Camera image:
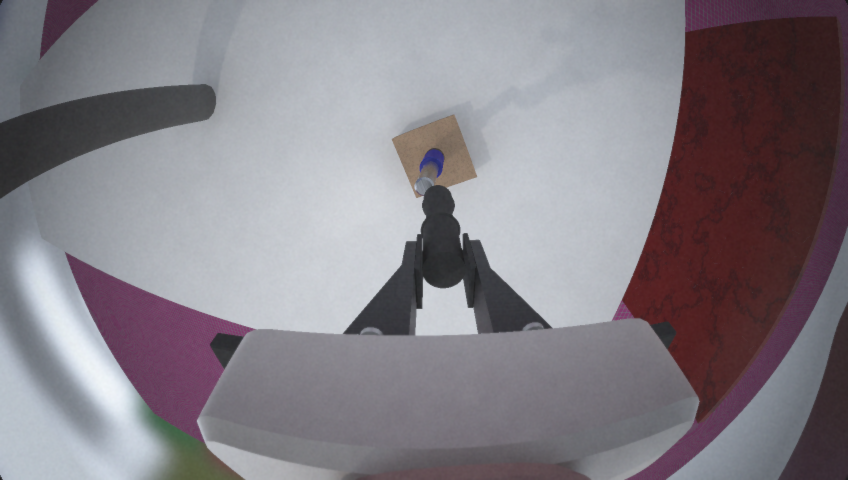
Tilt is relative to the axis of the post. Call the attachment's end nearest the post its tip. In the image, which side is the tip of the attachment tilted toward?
Left
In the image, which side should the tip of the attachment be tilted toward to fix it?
Right
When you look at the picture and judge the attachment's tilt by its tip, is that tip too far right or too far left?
The tip is too far left.
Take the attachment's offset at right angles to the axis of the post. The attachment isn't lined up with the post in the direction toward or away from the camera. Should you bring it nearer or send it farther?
Nearer
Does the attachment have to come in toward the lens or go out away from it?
in
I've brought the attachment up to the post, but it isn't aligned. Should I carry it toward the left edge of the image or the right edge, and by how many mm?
The left edge, 9.4 mm
